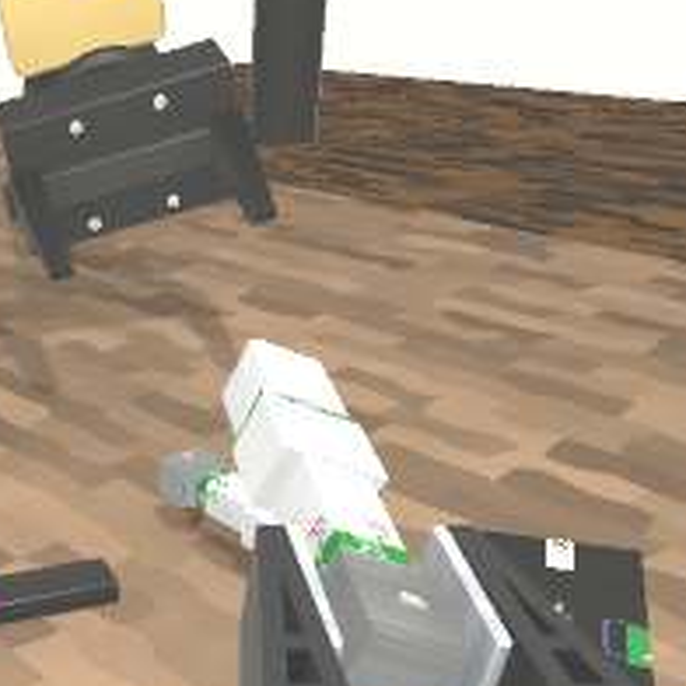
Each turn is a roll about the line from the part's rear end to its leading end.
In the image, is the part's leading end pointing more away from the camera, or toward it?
Away
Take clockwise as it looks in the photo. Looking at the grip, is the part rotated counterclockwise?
No
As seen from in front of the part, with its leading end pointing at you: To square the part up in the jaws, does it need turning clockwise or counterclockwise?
Clockwise
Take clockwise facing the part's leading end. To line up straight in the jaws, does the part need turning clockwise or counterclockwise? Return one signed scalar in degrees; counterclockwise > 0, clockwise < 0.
-20
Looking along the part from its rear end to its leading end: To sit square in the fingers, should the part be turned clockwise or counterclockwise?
Counterclockwise
